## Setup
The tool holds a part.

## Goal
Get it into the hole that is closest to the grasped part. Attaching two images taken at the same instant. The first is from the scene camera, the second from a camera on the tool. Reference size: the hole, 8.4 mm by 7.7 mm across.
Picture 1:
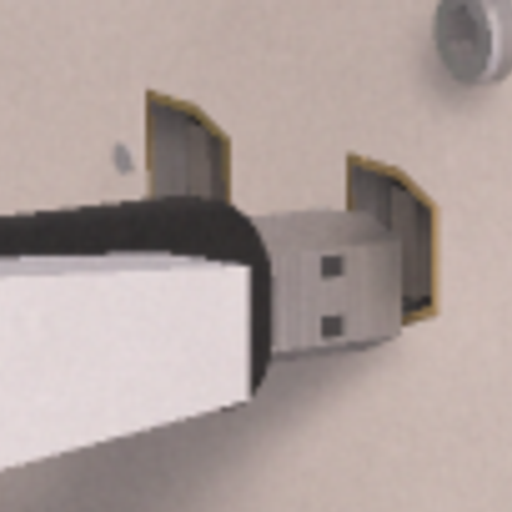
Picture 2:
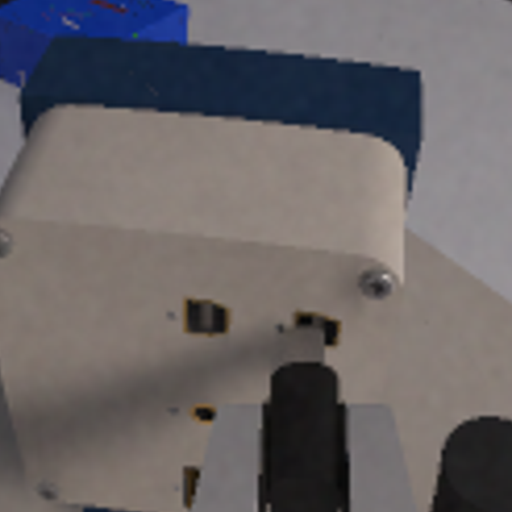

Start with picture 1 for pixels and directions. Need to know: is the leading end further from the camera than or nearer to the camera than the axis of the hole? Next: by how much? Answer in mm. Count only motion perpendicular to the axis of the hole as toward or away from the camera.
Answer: further, 3 mm
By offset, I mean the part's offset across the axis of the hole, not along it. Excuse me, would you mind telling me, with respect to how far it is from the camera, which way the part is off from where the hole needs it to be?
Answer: Too far from the camera
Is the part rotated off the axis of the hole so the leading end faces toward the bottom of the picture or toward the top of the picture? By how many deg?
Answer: down, 4°
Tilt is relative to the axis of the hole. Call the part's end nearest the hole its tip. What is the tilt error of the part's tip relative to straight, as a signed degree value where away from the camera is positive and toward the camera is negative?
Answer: +6°
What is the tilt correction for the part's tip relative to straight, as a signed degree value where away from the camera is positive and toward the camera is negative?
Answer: -6°
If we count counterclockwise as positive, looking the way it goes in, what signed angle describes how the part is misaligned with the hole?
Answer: 6°
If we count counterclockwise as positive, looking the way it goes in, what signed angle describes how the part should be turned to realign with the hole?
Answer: -6°
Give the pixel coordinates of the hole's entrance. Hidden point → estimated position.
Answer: (392, 245)
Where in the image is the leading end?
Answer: (364, 280)
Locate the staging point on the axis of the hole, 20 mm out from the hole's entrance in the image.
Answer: (115, 307)
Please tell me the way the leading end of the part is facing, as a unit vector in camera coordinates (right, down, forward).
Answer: [0.80, -0.18, 0.58]
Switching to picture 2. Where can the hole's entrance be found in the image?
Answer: (316, 331)
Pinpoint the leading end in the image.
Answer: (304, 341)
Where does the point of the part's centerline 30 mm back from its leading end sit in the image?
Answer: (304, 461)
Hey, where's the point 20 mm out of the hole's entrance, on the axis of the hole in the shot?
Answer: (307, 414)
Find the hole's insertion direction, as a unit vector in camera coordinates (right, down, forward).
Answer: [0.08, -0.79, 0.61]
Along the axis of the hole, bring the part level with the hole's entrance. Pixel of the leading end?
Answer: (305, 339)
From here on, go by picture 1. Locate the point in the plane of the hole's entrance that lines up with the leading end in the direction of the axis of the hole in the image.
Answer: (373, 278)
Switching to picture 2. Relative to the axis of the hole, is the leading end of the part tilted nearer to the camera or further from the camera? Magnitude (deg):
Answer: further, 6°
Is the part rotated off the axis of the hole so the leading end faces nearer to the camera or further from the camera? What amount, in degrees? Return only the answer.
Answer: further, 6°
